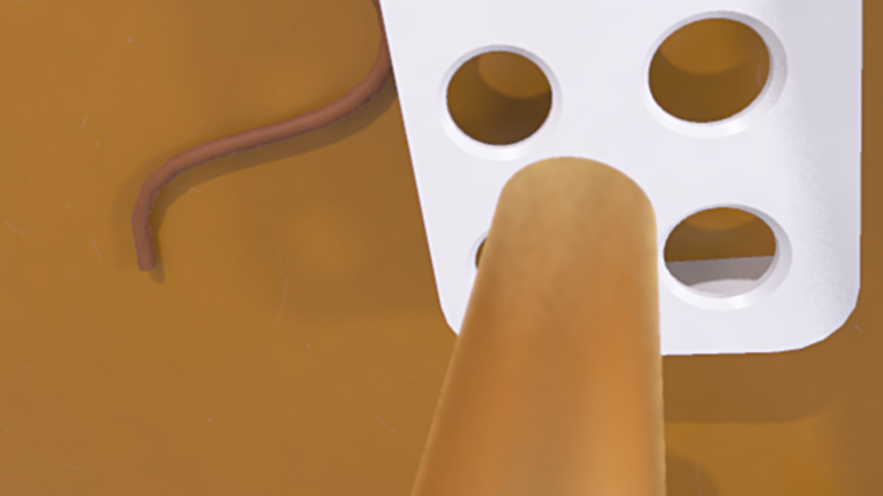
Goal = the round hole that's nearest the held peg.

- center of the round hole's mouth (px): (498, 103)
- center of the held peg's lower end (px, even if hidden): (573, 215)
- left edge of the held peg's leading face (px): (506, 211)
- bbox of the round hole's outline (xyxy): [444, 52, 553, 152]
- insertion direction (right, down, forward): [0.22, -0.33, 0.92]
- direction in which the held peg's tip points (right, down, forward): [0.36, -0.47, 0.81]
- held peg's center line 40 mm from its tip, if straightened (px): (612, 407)
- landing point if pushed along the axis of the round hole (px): (549, 93)
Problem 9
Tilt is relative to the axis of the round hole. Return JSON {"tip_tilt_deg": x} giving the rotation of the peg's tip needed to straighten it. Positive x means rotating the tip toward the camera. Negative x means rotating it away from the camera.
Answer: {"tip_tilt_deg": -8}
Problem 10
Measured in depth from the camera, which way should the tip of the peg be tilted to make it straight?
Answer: Away from the camera
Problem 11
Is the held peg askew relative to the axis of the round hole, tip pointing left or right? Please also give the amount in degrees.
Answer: right, 10°
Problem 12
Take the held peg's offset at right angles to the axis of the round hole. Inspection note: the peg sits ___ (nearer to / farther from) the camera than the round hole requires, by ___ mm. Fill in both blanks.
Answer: Nearer to, 1 mm
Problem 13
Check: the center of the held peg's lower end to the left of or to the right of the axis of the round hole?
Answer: right
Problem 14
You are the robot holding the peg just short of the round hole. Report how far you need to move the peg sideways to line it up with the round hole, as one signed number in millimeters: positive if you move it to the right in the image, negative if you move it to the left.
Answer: -12 mm
